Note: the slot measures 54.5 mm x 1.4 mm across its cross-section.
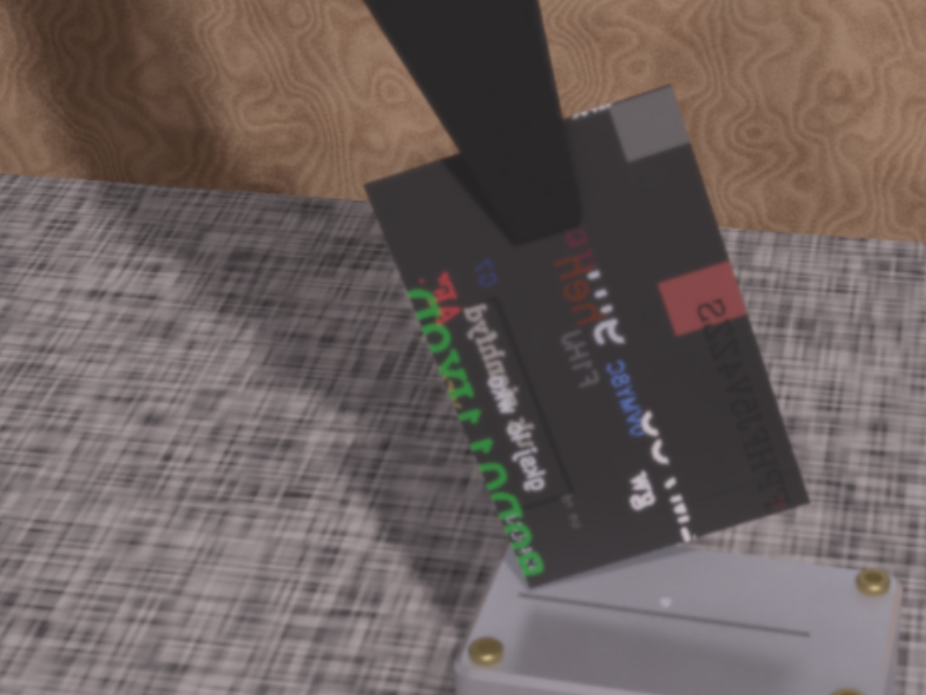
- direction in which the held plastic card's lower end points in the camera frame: [0.31, 0.83, 0.46]
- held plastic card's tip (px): (669, 545)
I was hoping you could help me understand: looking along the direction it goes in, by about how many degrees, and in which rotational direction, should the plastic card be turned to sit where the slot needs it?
16.6° clockwise
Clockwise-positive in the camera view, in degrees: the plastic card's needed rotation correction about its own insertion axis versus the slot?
16.6°
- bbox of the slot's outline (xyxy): [521, 592, 805, 636]
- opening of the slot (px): (661, 614)
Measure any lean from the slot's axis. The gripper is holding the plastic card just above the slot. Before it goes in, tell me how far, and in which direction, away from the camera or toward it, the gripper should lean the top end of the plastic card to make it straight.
2.5 degrees, toward the camera
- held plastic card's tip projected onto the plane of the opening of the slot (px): (668, 591)
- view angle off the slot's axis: 51.5 deg
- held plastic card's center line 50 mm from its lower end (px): (583, 316)
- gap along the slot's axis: 10.6 mm
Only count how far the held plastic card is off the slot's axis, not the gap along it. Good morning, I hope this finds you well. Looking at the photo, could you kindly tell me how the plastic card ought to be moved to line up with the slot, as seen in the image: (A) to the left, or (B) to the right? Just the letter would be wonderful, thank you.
A
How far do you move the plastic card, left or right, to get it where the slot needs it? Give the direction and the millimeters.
1.2 mm left
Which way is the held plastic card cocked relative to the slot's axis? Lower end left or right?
right
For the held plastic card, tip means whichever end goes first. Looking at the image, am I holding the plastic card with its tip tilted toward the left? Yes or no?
No
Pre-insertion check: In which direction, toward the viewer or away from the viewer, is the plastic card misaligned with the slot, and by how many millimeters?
Away from the viewer, 6.9 mm
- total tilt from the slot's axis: 18.1 deg
